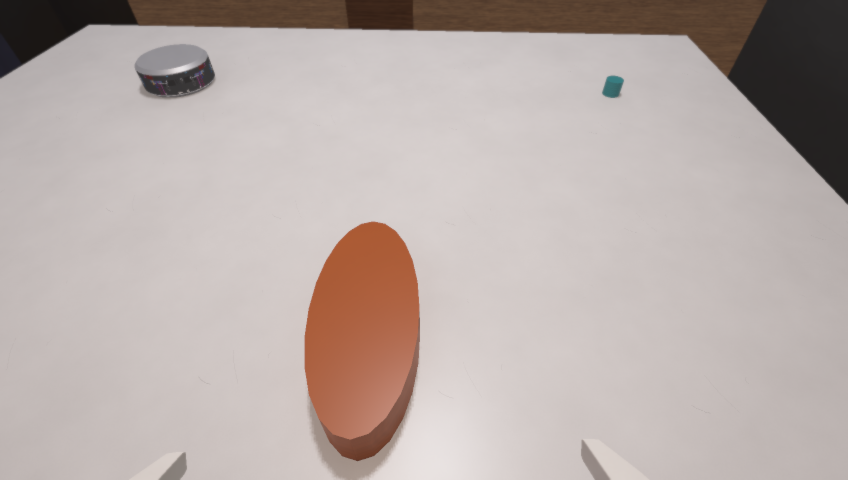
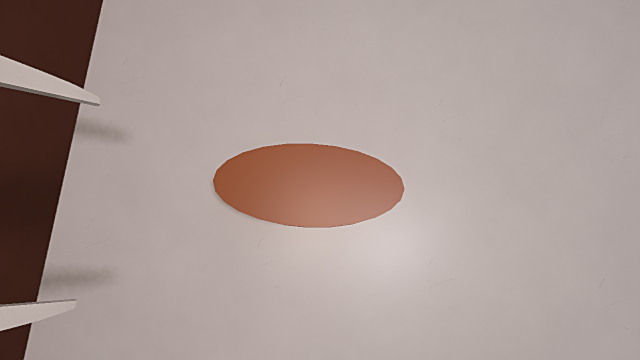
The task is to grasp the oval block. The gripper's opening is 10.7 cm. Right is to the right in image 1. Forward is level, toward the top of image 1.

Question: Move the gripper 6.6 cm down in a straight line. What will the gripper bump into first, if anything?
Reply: Nothing
